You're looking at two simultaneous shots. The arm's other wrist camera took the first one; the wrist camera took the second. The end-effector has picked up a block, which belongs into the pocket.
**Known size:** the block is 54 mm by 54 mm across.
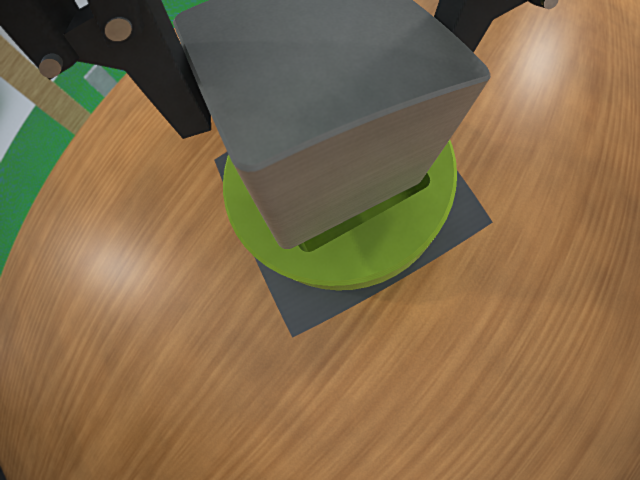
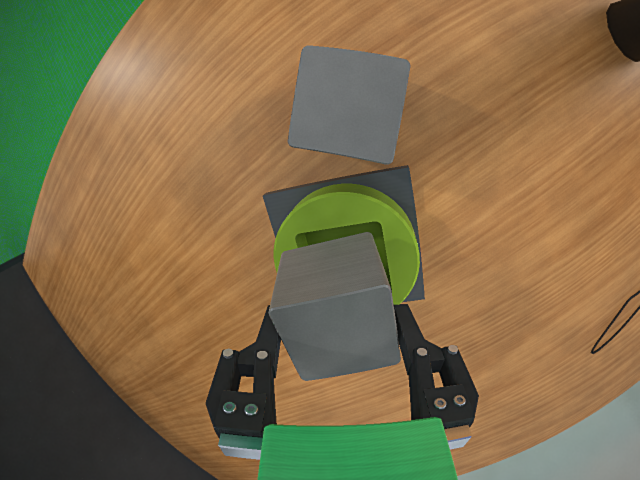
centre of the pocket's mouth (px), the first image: (334, 160)
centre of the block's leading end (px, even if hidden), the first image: (319, 149)
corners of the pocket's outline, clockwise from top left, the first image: (248, 146), (359, 87), (434, 182), (303, 256)
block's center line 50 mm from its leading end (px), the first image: (318, 30)
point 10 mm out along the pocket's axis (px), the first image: (330, 147)
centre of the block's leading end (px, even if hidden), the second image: (335, 279)
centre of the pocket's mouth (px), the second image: (345, 266)
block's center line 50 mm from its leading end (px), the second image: (340, 338)
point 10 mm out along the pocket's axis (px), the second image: (343, 274)
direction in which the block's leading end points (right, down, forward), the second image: [0.00, -0.45, 0.89]
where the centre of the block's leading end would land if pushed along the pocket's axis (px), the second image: (338, 268)
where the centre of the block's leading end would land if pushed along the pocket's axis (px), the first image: (325, 167)
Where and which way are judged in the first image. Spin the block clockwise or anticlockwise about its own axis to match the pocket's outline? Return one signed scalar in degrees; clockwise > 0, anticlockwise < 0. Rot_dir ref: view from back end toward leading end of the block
1
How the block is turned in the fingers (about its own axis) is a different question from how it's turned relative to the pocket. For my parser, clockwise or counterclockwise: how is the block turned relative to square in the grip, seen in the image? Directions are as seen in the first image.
counterclockwise
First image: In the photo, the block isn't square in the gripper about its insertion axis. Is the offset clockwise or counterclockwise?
Counterclockwise
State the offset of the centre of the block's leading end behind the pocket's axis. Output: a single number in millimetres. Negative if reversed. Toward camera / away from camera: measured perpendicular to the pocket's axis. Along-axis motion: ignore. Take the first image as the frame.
-1.7
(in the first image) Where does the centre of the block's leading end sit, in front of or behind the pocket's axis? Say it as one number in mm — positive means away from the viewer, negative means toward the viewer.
-1.7
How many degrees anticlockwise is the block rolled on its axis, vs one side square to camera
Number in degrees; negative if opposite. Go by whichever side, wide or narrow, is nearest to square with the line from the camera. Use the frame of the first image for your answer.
28
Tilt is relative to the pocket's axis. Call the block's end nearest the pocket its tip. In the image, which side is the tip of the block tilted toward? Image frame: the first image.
Left
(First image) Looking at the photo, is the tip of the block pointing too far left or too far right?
It's pointing too far left.
